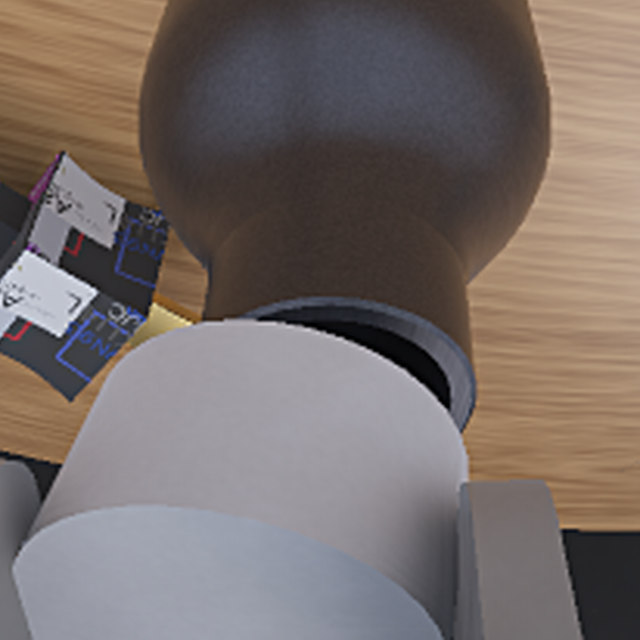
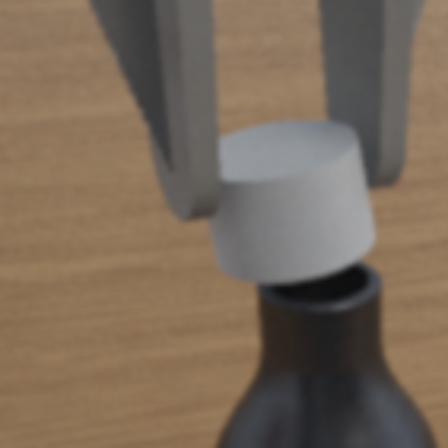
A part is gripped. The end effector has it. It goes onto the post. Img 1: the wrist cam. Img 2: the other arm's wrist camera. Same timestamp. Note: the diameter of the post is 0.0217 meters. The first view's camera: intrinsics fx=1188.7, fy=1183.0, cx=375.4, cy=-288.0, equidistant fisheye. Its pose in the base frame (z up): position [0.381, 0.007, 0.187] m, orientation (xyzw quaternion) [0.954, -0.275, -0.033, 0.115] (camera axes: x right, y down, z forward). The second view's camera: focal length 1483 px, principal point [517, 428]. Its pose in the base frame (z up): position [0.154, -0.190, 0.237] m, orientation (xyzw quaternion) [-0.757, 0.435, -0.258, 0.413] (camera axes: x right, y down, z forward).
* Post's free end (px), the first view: [333, 401]
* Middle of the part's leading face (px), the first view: [278, 456]
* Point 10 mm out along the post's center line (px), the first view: [329, 499]
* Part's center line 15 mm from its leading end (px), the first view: [233, 611]
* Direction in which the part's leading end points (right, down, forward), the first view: [0.12, -0.16, 0.98]
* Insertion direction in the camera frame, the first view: [0.00, -0.24, 0.97]
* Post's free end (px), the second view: [319, 279]
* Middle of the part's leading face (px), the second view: [296, 249]
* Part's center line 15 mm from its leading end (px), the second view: [279, 166]
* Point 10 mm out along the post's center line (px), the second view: [317, 226]
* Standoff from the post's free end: 6.3 mm
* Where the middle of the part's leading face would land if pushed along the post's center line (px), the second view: [298, 282]
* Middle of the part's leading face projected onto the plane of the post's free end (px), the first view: [283, 396]
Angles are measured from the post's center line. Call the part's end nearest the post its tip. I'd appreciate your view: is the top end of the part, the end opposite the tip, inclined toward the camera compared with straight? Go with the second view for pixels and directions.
No
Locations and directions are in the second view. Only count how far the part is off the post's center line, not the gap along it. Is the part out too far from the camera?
No
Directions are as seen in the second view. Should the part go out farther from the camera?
Yes
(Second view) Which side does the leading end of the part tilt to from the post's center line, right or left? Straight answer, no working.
Right
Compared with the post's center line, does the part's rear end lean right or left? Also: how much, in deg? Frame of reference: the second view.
Left, 8 degrees
